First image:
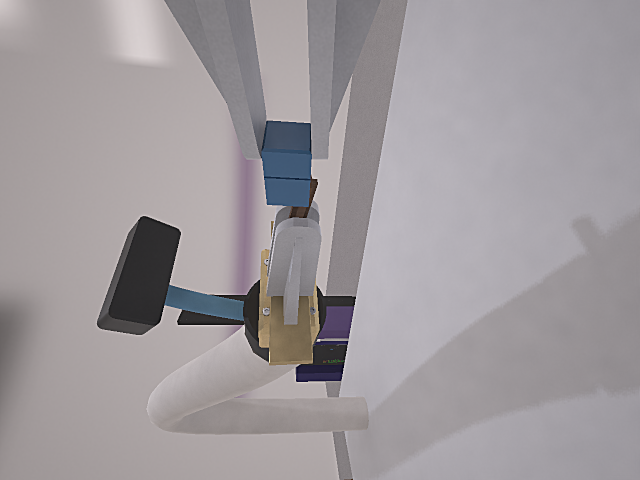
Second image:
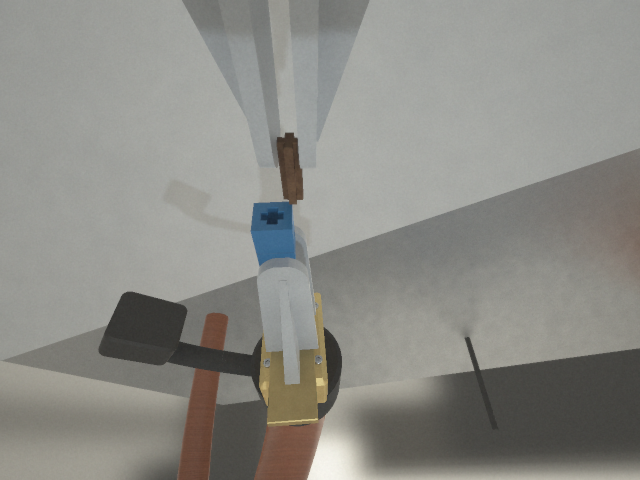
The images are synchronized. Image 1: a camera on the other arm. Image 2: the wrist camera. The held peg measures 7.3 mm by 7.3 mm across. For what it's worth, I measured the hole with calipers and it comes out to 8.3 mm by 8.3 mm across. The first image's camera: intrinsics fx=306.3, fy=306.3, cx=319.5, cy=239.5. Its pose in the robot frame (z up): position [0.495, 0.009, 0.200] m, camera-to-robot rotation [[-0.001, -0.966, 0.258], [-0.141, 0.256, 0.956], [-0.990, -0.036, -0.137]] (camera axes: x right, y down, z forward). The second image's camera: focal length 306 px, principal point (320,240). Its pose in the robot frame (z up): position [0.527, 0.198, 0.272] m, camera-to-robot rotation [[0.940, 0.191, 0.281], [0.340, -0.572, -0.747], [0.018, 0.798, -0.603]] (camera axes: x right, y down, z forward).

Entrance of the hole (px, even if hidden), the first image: (289,190)
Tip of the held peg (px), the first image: (308,180)
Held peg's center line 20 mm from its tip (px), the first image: (299,212)
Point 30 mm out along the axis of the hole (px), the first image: (289,237)
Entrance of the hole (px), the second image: (272,215)
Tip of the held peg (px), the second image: (293,197)
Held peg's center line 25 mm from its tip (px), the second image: (289,146)
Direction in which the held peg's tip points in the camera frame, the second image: [-0.02, 0.51, 0.86]
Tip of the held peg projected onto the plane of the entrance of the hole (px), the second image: (294,201)
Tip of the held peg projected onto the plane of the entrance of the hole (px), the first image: (308,176)

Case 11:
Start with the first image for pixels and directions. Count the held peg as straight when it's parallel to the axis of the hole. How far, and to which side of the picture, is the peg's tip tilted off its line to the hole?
9.7° to the right

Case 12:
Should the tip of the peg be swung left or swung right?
It should be swung left.

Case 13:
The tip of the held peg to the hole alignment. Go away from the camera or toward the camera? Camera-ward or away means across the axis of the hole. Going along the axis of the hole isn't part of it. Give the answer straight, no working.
Toward

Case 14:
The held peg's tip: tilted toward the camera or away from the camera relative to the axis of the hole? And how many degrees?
Toward, 0.4 deg

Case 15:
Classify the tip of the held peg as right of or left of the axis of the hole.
Right

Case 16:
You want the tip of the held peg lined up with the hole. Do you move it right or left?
Left

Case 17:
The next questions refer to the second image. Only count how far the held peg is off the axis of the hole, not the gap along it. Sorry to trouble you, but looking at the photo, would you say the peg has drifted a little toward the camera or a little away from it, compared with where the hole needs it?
away

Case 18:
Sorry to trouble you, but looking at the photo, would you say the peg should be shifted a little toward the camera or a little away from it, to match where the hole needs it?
toward
